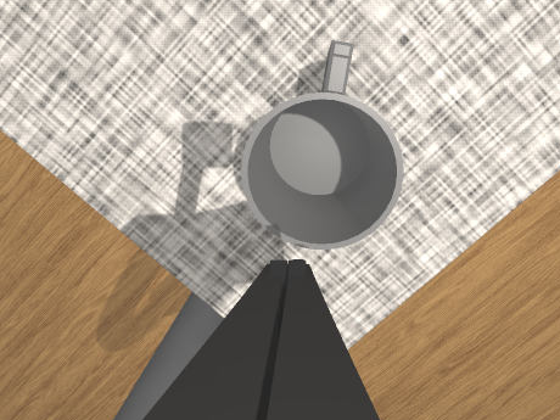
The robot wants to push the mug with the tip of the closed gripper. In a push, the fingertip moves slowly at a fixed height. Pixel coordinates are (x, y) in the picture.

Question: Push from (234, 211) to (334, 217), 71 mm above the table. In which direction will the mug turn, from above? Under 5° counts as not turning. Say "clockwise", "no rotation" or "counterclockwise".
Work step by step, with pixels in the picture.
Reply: In the picture, it goes mostly right.
The center of mass is at (321, 147). Projected to the push's height, it's at (322, 157).
The push's line passes below the center of mass.
Pushing right, below the center of mass, turns it counterclockwise.
Answer: counterclockwise
